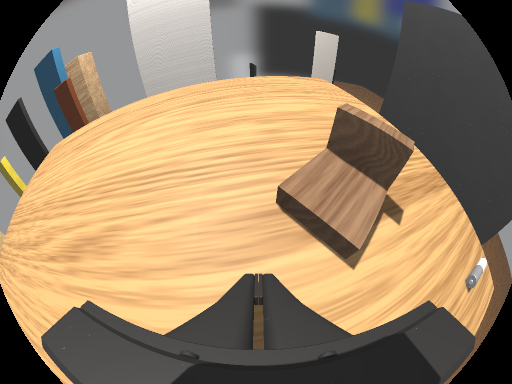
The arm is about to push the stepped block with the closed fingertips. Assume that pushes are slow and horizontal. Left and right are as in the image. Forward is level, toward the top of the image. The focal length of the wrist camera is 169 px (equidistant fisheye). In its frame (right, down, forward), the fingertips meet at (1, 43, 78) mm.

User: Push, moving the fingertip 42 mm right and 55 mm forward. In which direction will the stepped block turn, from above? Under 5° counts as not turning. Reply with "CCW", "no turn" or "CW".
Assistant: CW

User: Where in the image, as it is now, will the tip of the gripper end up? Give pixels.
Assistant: (317, 191)

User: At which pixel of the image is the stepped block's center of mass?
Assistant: (352, 172)

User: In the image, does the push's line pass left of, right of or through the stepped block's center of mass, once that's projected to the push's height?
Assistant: Left of it
